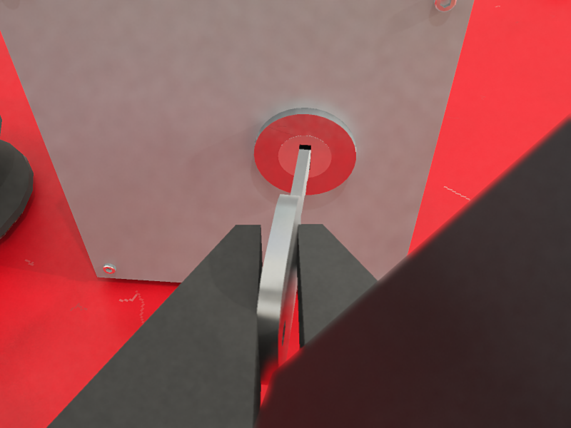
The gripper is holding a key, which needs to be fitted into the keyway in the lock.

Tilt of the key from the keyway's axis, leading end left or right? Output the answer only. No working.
right

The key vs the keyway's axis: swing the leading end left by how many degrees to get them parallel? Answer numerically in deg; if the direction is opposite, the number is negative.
+4

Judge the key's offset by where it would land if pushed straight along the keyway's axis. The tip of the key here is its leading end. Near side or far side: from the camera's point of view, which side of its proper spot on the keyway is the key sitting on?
Near side

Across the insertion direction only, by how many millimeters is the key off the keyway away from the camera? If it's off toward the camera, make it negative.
-9.4 mm

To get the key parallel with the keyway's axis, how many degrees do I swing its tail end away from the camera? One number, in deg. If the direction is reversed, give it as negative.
-1

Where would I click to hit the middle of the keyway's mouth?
x=304, y=157

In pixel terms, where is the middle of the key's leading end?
x=305, y=153

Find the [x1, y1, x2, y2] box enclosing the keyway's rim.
[298, 144, 311, 169]

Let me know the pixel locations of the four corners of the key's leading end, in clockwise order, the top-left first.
x=300, y=149, x=310, y=150, x=310, y=157, x=300, y=156

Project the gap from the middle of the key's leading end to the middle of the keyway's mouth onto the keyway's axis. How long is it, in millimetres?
10.6 mm

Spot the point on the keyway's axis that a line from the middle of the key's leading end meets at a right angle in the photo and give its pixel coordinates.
x=302, y=186

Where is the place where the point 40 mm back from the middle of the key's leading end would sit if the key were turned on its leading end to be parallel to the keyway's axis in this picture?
x=293, y=309

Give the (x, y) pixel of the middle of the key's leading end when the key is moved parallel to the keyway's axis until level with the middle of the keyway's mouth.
x=307, y=124
